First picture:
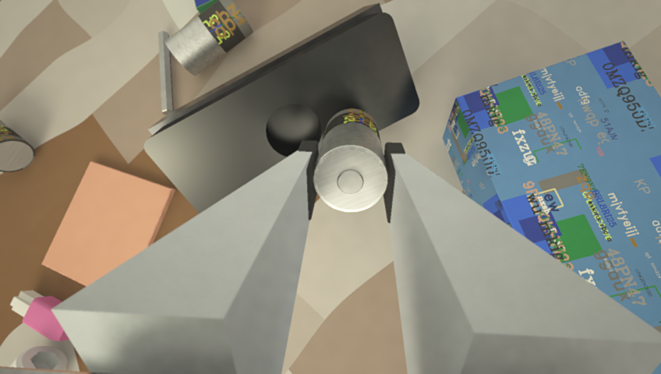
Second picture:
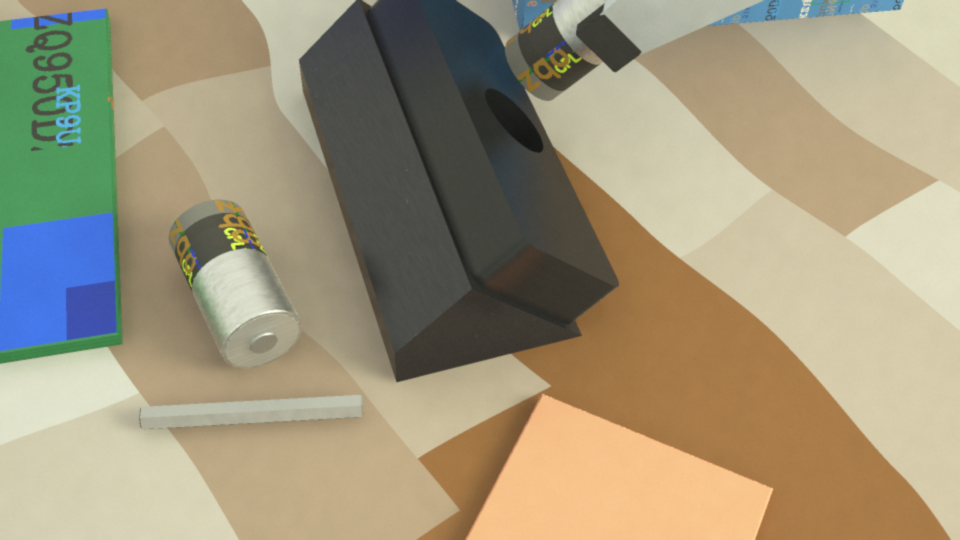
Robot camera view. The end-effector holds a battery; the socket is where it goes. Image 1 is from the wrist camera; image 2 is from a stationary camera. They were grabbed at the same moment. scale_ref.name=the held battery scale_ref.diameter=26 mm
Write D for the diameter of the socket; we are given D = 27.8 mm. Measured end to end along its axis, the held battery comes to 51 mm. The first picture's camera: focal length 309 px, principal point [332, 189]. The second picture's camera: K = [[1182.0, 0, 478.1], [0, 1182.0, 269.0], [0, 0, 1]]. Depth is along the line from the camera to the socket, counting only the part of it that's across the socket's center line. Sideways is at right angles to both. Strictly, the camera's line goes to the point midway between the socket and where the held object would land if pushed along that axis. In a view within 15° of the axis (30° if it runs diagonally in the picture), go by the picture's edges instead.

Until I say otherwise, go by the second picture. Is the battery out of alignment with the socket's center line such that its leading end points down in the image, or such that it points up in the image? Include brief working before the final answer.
Leading end at [530, 70]
20 mm back along its center line: [572, 37]
If it were straight, that would be at [572, 31]
The difference has a component of 4.5 px down in the image
At about 2.93 px/mm, that's 4.5 / 2.93 = 1.5 mm
Its rear end leans asin(1.5 / 20) = 4° that way, so its leading end points up in the image
So: Up
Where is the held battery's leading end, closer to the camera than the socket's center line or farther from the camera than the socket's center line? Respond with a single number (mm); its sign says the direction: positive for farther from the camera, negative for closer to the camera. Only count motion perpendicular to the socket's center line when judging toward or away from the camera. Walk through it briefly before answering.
The second picture: leading end at [530, 70], socket at [514, 120]
The first picture: leading end at [351, 135], socket at [294, 132]
Let g be the gap along the axis, d the offset away from the second picture's camera, and s the offset downward in the second picture
s ≈ -9.0 mm
In the second picture it looks 15.9 mm out along the axis: 0.95 g + 0.3 d = 15.9
In the first picture it looks 27.6 mm across the axis (right is positive): 0.92 d - 0.38 s = 27.6
Solving: g = 8.4 mm, d = 26.3 mm
So: 26.3
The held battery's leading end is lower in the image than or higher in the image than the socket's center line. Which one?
Higher
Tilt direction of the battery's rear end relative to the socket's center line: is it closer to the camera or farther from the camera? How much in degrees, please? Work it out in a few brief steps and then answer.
Leading end at [530, 70]
20 mm back along its center line: [572, 37]
If it were straight, that would be at [572, 31]
The difference has a component of 2.6 px closer to the camera
At about 0.66 px/mm, that's 2.6 / 0.66 = 3.9 mm
Its rear end leans asin(3.9 / 20) = 11° that way, so its leading end points farther from the camera
So: 11° closer
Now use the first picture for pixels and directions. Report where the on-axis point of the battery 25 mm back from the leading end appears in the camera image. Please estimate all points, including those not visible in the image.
[351, 154]
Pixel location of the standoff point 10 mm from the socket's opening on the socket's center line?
[294, 138]
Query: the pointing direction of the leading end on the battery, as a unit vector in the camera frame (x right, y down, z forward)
[0.06, -0.47, 0.88]
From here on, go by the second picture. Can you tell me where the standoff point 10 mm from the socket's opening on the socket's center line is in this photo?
[536, 100]
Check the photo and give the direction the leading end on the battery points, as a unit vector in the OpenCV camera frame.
[-0.69, 0.46, 0.56]
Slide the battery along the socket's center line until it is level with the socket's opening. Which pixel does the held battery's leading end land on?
[513, 85]
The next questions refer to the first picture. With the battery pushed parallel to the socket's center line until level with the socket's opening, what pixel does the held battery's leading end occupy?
[348, 130]
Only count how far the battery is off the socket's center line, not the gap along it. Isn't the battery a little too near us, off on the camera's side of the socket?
No
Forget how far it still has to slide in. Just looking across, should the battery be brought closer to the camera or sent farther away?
closer
